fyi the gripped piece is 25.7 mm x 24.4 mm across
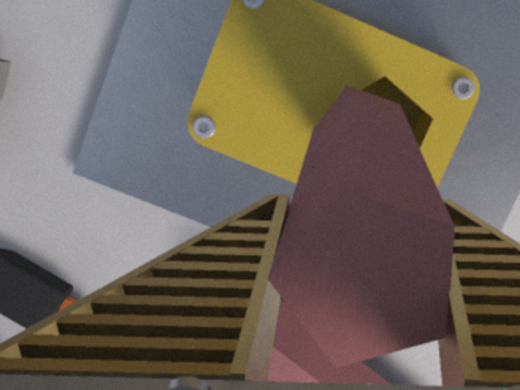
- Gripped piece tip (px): (360, 130)
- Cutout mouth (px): (379, 130)
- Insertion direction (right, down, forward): [-0.03, -0.23, 0.97]
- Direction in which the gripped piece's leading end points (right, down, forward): [-0.02, -0.25, 0.97]
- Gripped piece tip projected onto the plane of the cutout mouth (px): (360, 129)
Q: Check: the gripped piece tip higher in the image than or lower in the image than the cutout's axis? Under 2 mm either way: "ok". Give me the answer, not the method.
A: ok
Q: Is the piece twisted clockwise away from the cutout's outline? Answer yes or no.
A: No
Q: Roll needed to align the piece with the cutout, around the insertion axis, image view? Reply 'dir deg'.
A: cw 21
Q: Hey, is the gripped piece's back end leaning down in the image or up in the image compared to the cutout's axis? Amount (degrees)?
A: Down, 1 degree
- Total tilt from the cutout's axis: 1 degree
